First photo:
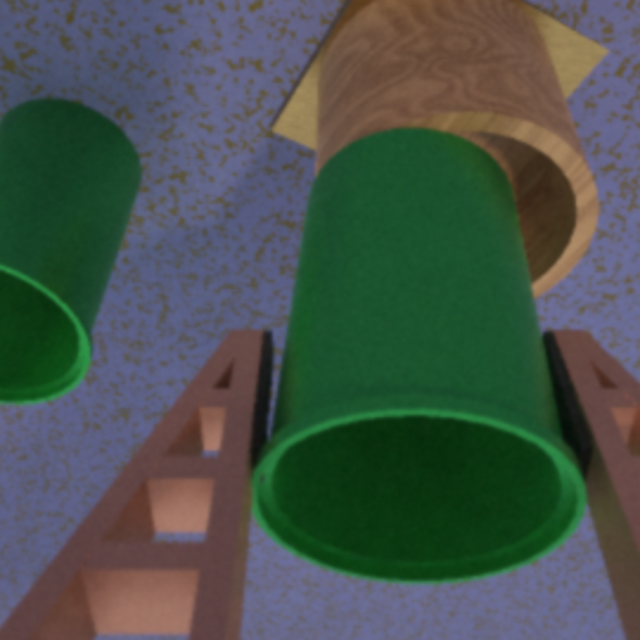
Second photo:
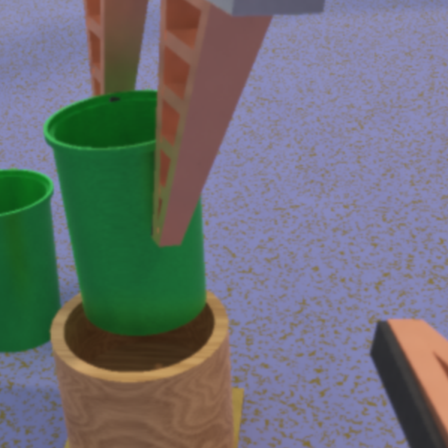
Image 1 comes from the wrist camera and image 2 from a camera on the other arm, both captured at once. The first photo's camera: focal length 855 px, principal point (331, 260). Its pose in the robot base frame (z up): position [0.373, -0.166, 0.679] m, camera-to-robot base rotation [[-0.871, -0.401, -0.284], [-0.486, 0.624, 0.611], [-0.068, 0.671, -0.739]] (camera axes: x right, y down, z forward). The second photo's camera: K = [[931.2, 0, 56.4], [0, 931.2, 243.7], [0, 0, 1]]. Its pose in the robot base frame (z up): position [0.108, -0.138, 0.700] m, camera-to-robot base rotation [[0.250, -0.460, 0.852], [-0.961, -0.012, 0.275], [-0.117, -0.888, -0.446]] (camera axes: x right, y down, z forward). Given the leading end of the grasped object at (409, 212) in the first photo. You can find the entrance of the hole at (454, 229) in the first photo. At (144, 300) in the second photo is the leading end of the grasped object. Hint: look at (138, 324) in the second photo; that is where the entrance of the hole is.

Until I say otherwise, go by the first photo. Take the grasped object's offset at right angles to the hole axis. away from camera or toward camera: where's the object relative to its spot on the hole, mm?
toward camera, 6.1 mm

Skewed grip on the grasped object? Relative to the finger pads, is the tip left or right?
Right

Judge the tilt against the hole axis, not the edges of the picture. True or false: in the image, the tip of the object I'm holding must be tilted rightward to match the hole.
False

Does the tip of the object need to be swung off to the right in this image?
No.
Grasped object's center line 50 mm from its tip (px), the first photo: (414, 479)
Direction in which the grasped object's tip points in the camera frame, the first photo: [0.05, -0.70, 0.71]
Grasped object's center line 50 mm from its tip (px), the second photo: (123, 132)
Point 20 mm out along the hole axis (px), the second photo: (131, 261)
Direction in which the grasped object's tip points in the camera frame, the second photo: [0.15, 0.87, 0.46]
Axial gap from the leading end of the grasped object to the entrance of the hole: 1.1 mm
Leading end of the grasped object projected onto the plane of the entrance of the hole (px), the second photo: (145, 304)
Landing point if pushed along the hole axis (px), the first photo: (409, 207)

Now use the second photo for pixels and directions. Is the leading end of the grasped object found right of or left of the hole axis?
Right

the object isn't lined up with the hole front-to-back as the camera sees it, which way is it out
back, away from the camera
